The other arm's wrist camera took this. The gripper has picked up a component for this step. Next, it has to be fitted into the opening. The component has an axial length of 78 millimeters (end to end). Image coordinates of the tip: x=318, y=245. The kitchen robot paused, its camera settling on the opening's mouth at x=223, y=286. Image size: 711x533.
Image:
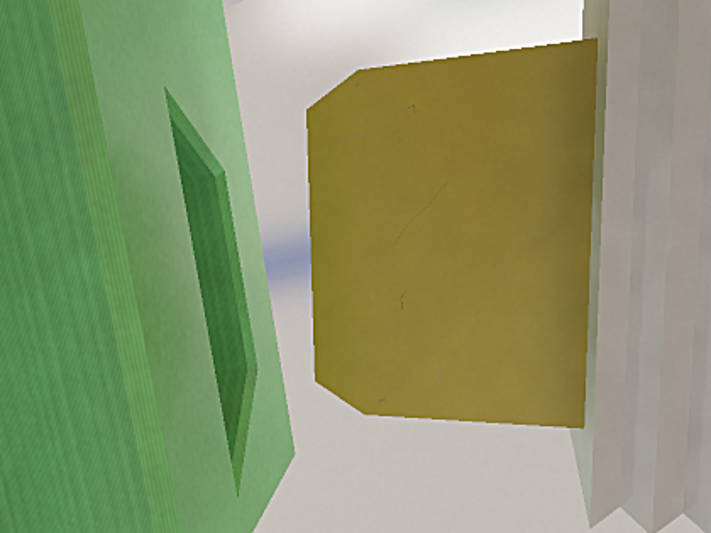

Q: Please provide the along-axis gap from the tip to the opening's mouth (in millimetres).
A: 10.0 mm
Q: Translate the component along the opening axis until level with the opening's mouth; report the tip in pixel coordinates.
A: x=229, y=256
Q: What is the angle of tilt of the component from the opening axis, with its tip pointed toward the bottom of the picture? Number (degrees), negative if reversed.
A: -6
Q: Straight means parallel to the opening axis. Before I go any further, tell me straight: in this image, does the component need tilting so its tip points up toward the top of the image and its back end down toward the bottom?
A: No
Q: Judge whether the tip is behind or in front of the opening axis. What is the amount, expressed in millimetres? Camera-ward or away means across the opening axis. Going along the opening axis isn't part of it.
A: behind, 3.3 mm
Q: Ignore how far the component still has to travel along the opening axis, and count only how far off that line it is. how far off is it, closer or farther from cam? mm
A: farther, 3.3 mm
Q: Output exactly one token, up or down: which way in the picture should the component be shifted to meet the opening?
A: down
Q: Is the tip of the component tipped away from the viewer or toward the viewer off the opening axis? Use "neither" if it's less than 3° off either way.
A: neither
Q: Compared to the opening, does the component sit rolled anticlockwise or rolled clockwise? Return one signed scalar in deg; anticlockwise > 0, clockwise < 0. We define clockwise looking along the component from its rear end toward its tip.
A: -4
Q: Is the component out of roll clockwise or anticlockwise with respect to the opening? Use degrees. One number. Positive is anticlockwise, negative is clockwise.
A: -4
